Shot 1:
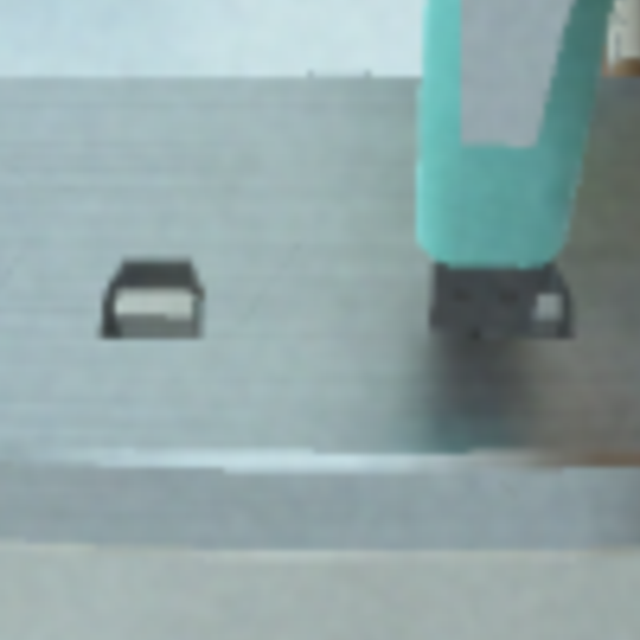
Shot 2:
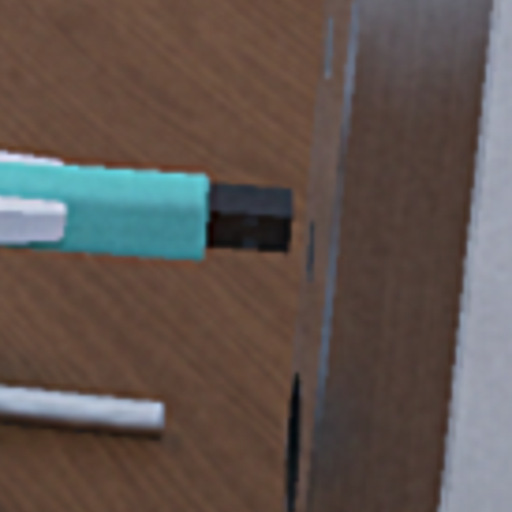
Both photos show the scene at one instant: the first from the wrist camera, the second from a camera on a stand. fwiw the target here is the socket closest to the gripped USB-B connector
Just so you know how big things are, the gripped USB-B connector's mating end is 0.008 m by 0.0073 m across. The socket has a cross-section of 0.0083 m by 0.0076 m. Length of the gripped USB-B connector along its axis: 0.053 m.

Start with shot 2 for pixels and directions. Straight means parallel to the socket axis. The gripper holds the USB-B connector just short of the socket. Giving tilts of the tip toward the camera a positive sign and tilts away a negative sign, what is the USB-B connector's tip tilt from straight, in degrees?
+2.6°
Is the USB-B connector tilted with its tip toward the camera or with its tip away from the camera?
It's tilted 2.6° with its tip toward the camera.
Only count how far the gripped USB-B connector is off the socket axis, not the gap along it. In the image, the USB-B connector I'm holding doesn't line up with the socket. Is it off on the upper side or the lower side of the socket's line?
upper
